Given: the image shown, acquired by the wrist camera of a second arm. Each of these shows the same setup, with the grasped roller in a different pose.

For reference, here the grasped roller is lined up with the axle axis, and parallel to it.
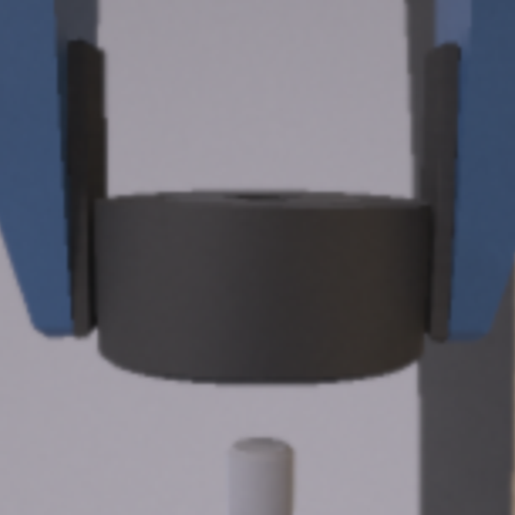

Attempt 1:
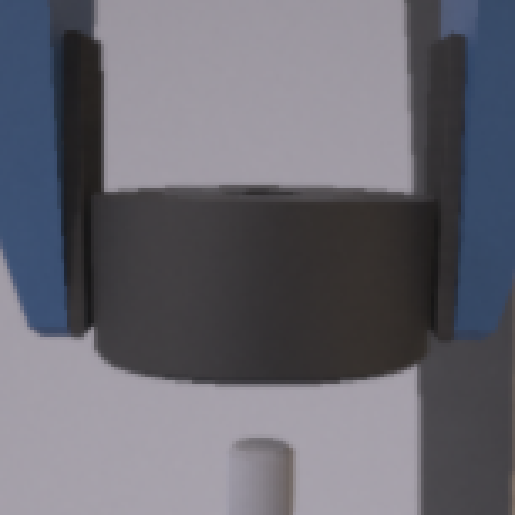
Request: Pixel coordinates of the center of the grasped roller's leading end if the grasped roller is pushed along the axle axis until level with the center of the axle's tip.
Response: (260, 452)

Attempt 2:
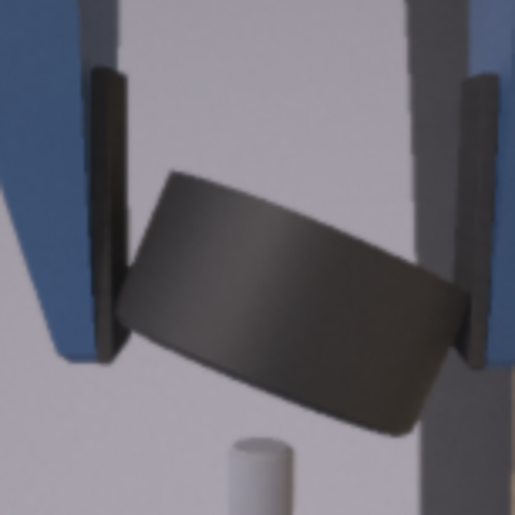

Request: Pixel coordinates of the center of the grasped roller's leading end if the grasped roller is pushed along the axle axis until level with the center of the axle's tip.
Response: (260, 445)

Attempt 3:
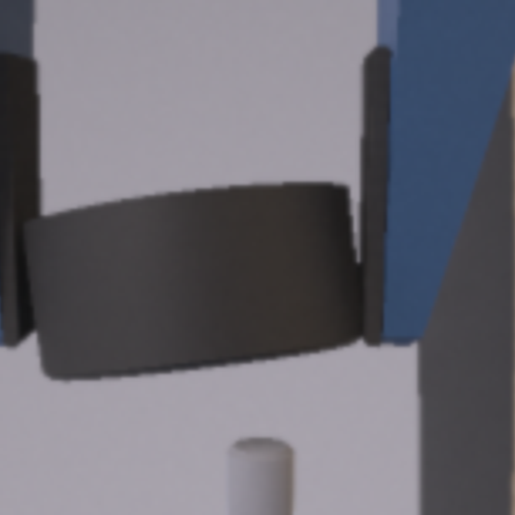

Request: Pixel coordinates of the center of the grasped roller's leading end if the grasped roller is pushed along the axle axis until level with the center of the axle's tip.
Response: (204, 444)

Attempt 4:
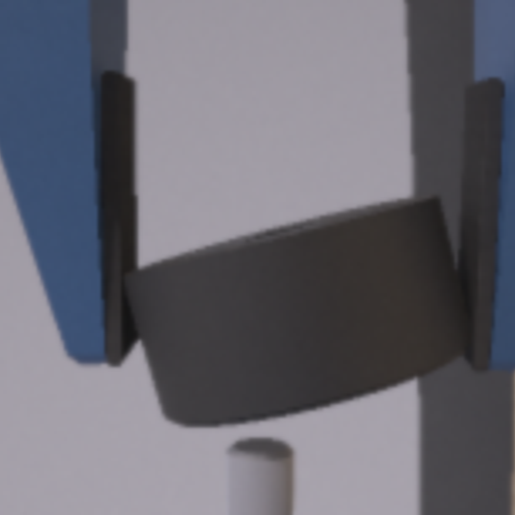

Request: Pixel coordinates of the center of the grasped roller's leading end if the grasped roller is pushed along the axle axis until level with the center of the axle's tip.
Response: (316, 442)
